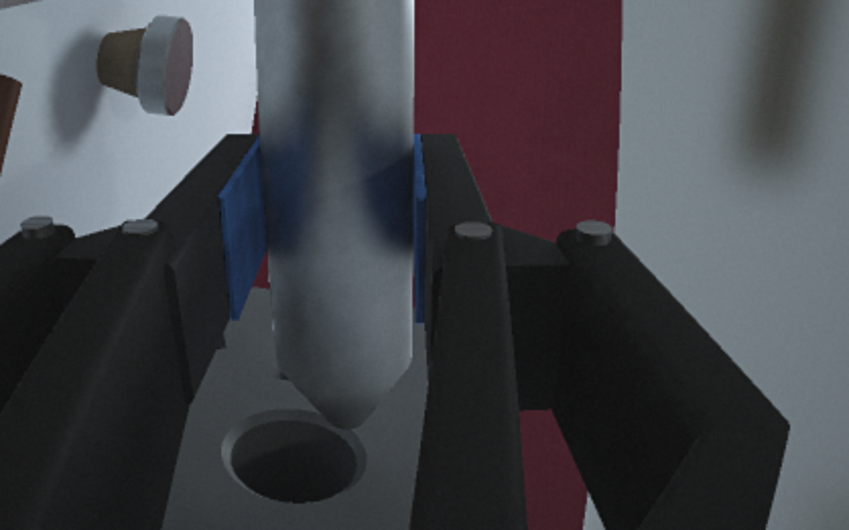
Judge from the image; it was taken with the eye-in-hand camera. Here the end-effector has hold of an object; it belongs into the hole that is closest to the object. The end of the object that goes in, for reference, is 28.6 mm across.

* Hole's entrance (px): (294, 452)
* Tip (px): (347, 417)
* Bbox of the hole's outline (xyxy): [230, 414, 357, 496]
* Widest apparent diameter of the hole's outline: 128 px
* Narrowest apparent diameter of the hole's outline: 82 px
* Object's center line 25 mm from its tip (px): (342, 322)
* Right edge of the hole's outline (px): (357, 459)
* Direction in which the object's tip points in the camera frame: [0.00, 0.96, 0.28]
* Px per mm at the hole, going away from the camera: 2.9
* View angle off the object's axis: 52°
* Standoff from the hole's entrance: 9.5 mm
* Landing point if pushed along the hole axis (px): (343, 449)

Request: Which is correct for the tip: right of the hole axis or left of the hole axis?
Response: Right

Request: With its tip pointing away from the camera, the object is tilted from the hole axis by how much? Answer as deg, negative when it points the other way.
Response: 0

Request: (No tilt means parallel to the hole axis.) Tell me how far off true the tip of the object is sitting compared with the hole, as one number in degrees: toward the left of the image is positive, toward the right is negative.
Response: -7°

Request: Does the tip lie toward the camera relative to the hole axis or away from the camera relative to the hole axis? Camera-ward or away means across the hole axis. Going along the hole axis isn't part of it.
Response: Away

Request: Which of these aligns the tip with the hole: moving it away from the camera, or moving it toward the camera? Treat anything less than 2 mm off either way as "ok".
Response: Toward
